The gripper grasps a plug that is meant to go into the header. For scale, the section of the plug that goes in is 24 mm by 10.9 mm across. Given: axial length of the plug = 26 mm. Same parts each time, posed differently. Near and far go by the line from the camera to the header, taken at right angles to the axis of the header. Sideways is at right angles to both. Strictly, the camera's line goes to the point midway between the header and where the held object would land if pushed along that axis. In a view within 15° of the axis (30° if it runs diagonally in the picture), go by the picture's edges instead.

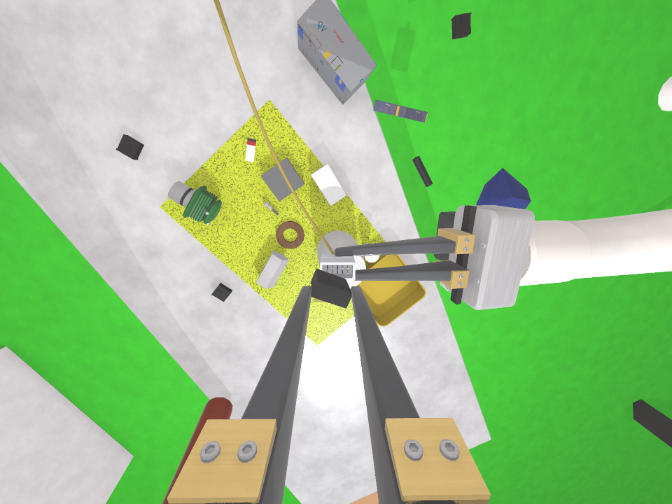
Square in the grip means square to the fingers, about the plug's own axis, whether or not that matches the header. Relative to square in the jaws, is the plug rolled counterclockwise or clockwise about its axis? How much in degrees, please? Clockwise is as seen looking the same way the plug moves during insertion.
clockwise, 23°
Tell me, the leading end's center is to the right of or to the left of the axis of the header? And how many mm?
left, 7.2 mm
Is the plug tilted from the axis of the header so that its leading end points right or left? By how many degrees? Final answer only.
left, 6°
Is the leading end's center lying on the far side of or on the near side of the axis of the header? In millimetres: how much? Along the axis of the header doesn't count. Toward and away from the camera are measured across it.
near side, 0.1 mm
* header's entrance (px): [337, 271]

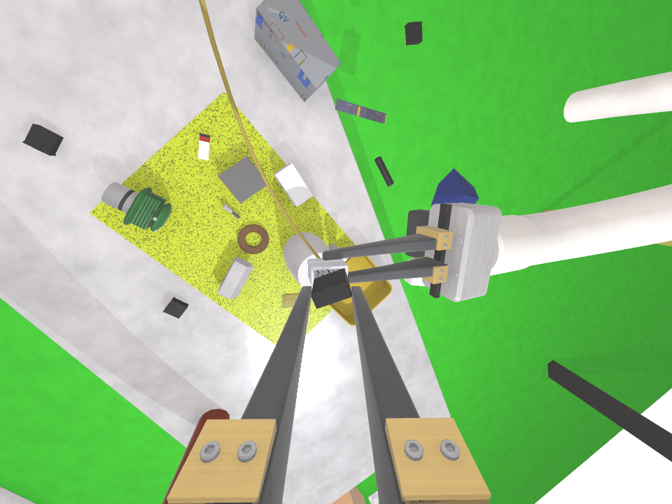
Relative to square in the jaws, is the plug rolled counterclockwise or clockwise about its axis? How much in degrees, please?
counterclockwise, 21°
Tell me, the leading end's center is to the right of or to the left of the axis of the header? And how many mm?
0.0 mm
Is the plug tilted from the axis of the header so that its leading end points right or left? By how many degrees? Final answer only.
right, 11°
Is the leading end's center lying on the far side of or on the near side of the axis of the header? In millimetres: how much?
0.0 mm
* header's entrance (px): [329, 276]

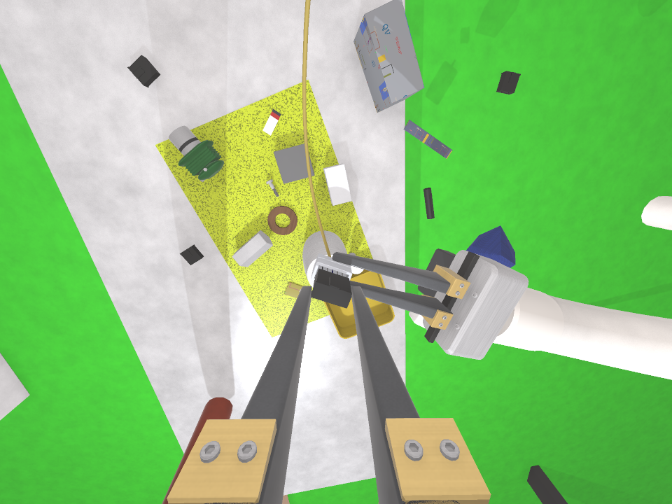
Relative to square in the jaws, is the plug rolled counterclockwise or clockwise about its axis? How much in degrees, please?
clockwise, 19°
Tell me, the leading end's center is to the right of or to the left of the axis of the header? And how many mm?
right, 0.1 mm
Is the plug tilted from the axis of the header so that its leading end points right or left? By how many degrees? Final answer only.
0°
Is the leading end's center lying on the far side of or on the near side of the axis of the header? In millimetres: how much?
near side, 0.2 mm
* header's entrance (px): [331, 276]

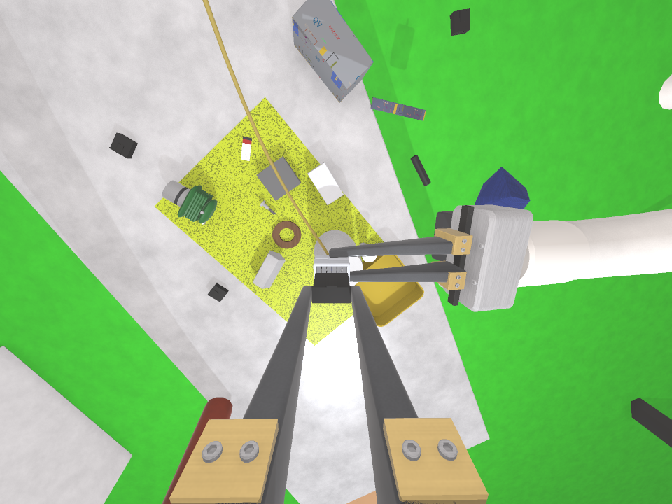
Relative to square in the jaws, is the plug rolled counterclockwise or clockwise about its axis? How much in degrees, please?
0°
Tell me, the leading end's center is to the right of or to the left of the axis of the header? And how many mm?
left, 0.1 mm
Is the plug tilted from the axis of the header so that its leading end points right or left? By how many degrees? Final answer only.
0°
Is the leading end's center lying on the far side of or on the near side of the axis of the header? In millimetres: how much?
0.0 mm
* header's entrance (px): [331, 273]

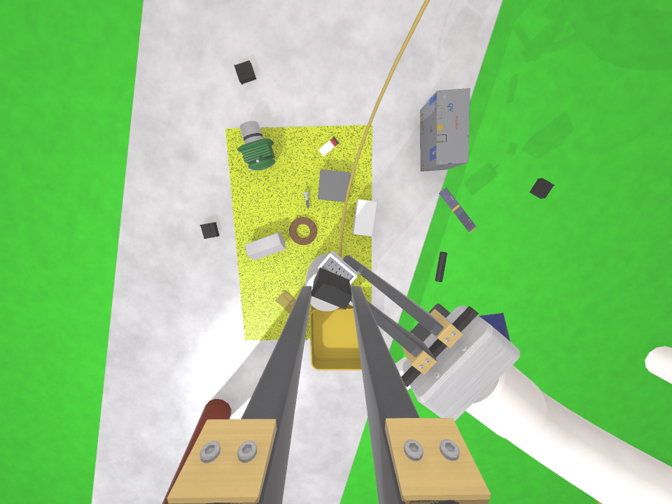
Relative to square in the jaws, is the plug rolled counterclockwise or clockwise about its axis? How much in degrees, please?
clockwise, 24°
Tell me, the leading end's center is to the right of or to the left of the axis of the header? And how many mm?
left, 3.4 mm
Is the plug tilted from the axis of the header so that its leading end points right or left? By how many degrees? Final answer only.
left, 5°
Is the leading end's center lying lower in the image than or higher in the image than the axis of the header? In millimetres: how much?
lower, 3.4 mm
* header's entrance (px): [337, 271]

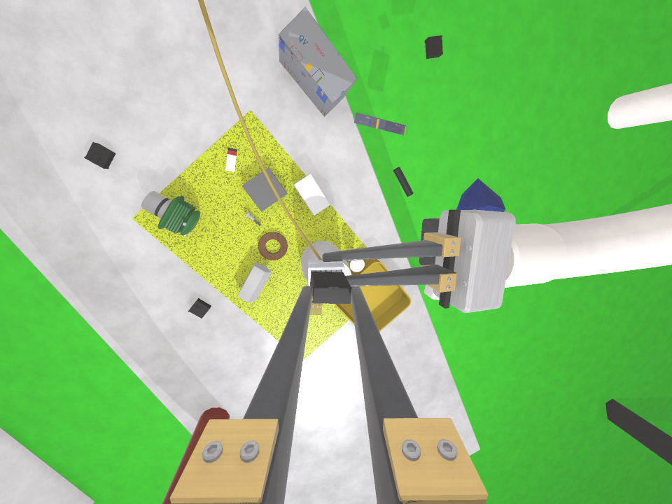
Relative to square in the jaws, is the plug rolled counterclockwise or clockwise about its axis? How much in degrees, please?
clockwise, 7°
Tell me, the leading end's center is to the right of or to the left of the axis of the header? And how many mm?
left, 0.1 mm
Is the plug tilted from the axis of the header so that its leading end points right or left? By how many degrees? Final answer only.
left, 4°
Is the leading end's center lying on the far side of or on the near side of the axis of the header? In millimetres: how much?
near side, 2.5 mm
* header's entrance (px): [326, 277]

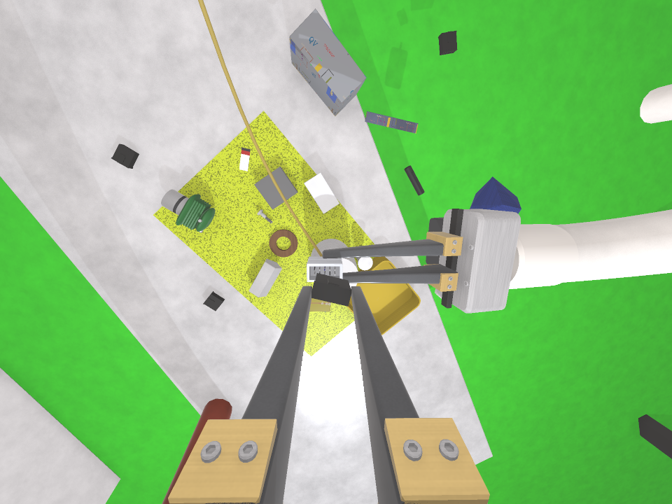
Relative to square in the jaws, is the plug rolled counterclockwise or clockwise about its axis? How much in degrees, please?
clockwise, 14°
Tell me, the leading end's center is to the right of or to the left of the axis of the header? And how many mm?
right, 5.1 mm
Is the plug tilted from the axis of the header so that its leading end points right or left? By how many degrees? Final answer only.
0°
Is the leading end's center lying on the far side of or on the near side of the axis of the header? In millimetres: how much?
far side, 2.7 mm
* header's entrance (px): [324, 273]

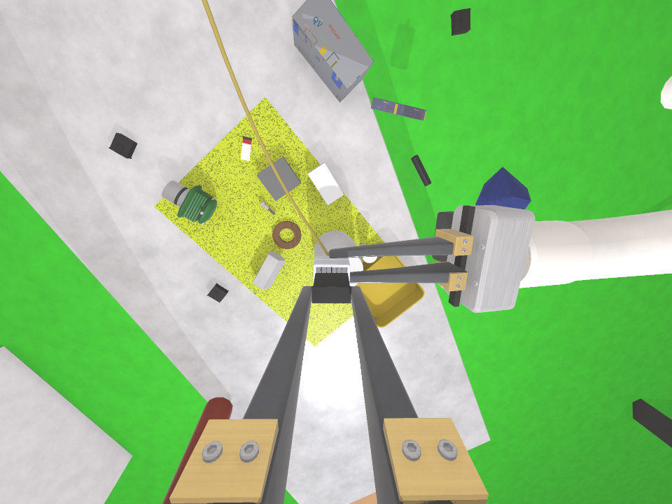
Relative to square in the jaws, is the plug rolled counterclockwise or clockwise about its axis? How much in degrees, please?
0°
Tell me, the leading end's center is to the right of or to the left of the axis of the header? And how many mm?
0.0 mm
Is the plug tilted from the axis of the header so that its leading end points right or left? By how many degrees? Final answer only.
0°
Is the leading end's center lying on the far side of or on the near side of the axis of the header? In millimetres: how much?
0.0 mm
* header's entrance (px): [331, 274]
